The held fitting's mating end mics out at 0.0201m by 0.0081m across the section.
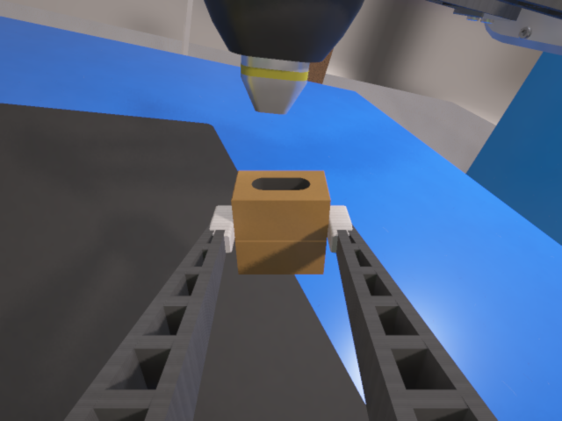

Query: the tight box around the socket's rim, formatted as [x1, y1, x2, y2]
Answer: [251, 177, 310, 190]
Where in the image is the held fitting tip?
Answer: (270, 111)
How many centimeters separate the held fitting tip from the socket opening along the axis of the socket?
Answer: 2.64 cm
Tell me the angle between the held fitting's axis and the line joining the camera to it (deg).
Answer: 72.2 deg
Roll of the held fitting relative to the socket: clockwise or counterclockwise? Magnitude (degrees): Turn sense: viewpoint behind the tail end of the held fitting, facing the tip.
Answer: counterclockwise, 0.8 deg
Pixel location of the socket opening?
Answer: (281, 183)
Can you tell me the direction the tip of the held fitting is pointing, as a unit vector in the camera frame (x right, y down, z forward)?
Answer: [-0.10, 0.82, 0.56]
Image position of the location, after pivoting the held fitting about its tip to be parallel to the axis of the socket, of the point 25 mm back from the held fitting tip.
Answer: (269, 22)
